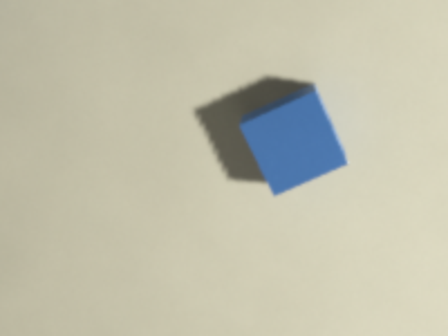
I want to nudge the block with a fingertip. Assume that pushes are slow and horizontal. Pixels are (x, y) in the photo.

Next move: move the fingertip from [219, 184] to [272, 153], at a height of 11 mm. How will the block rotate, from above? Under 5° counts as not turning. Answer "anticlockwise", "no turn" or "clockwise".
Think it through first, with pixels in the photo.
In the photo, it goes mostly right.
The center of mass is at [294, 139].
The push's line passes through the center of mass.
Pushing right, through the center of mass, slides it with almost no turn.
Answer: no turn
